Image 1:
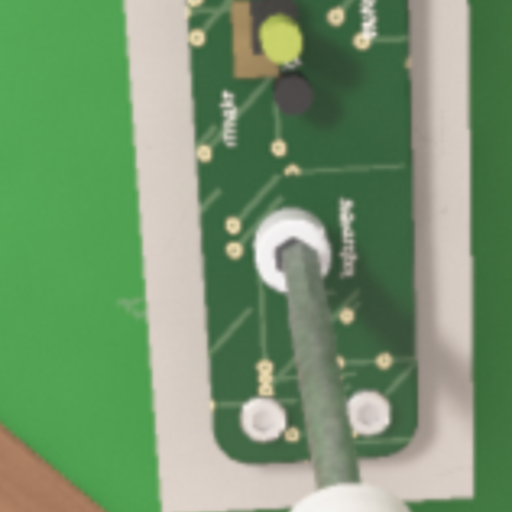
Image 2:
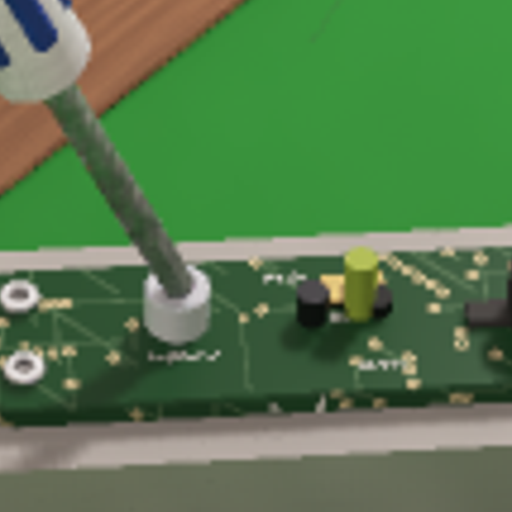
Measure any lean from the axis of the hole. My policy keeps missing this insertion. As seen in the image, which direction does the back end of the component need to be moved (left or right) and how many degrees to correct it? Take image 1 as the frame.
Left, 3 degrees

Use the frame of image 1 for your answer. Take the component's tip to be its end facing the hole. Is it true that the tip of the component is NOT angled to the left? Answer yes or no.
no

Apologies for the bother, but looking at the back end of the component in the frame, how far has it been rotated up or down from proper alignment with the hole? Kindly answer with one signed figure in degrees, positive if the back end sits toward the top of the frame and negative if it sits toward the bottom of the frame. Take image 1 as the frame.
-21°

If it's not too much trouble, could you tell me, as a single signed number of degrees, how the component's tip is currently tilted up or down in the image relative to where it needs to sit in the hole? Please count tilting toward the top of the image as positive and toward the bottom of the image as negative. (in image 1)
+21°

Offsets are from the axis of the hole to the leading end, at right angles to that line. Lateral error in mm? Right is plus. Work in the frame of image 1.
1 mm

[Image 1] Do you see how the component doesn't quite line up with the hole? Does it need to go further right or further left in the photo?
It needs to go further left.

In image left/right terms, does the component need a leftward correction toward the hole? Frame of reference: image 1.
Yes
